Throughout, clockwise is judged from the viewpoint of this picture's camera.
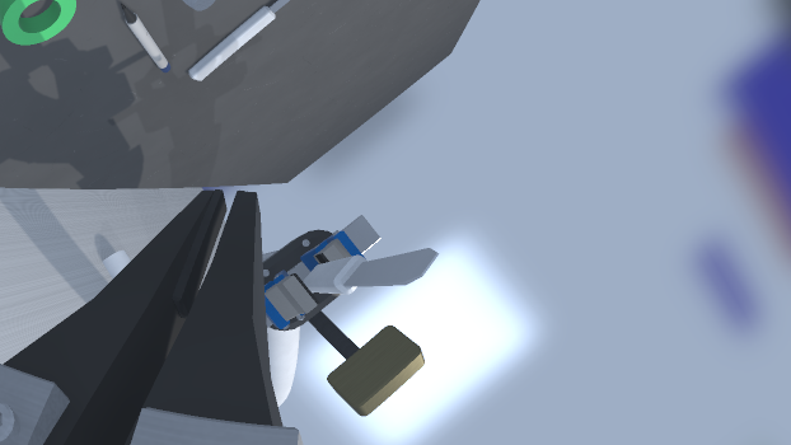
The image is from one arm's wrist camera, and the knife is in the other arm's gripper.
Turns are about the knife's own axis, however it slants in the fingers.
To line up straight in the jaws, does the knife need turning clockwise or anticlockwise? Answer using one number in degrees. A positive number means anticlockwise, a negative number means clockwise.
-11
